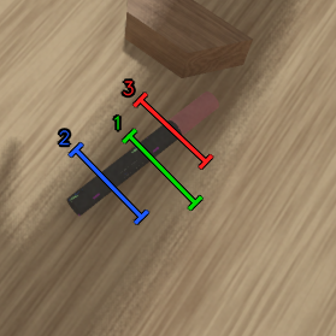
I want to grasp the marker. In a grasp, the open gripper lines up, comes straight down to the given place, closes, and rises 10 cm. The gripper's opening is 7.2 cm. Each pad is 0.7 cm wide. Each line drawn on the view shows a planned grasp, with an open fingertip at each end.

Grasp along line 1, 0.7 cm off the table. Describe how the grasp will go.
It's held firmly, and lifts cleanly.
